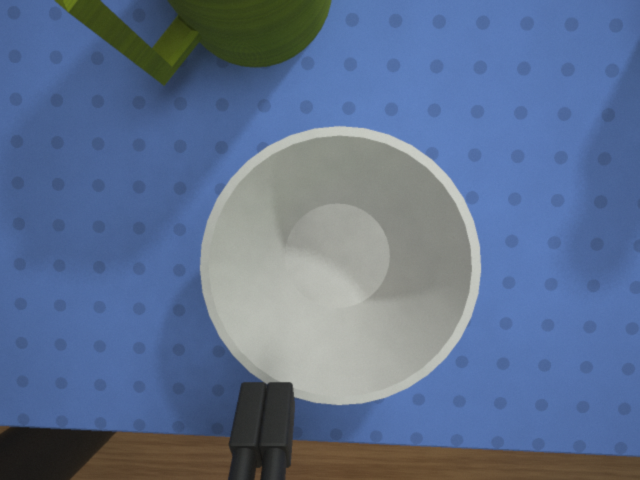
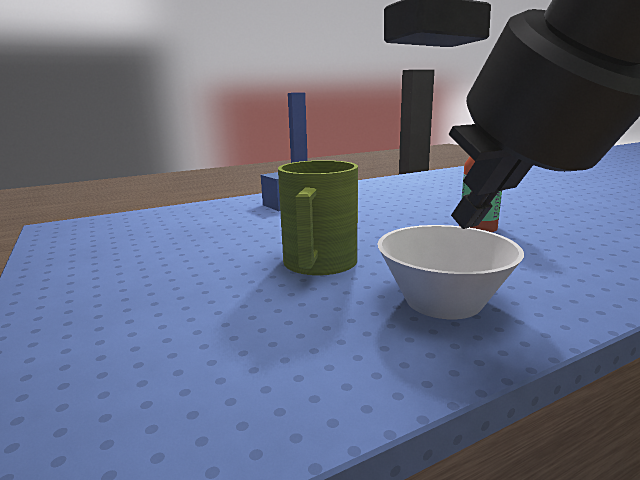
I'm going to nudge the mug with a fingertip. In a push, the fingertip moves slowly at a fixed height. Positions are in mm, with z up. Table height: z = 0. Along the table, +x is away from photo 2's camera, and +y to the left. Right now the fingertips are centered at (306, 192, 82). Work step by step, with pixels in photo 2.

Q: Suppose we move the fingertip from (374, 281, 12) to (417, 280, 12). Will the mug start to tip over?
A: Center of mass: (318, 223)
Path: (331, 277) to (331, 258)
The push is 12 mm up, and the edge of the base is 44 mm past the center of mass.
Tipping takes table friction over about 3.7, and most tables have less.
Answer: No
